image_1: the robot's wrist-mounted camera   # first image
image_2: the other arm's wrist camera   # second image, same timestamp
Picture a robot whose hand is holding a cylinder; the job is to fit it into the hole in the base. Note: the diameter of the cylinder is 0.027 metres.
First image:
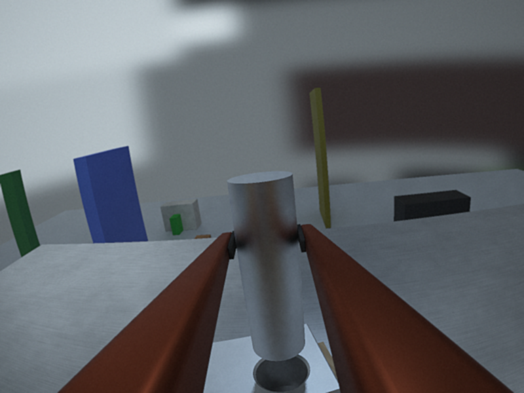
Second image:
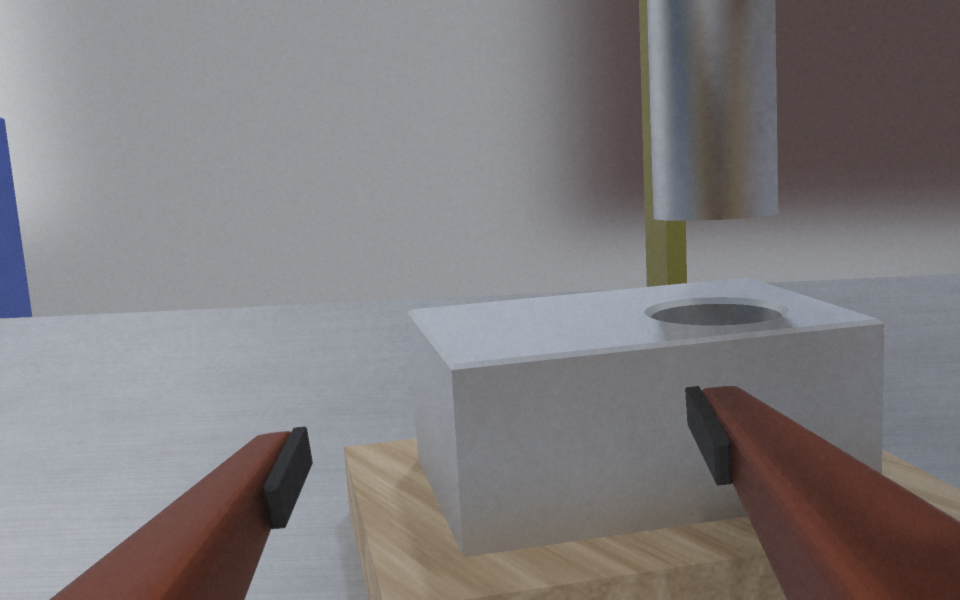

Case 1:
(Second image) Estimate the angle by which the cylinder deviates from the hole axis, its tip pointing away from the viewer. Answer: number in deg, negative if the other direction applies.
-2

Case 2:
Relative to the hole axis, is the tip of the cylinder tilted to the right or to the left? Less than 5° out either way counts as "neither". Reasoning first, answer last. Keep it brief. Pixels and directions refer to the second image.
Tip at (715, 215)
30 mm back along its center line: (712, 78)
If it were straight, that would be at (713, 77)
The difference has a component of 1.1 px to the left
At about 4.72 px/mm, that's 1.1 / 4.72 = 0.2 mm
Its upper end leans asin(0.2 / 30) = 0° that way
=> neither

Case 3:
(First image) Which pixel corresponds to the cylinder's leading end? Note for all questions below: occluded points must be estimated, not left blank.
(278, 343)

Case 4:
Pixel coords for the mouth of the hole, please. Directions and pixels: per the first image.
(281, 370)

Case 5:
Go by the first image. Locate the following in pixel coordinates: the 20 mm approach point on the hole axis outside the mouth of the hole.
(278, 346)

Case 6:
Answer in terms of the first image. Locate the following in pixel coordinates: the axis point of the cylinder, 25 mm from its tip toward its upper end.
(274, 304)

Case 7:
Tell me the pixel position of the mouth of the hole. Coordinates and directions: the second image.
(715, 310)

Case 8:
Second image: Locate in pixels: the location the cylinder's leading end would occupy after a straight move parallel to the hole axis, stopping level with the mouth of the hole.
(716, 309)

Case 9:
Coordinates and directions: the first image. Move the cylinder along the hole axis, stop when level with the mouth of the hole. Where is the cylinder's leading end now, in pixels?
(282, 370)
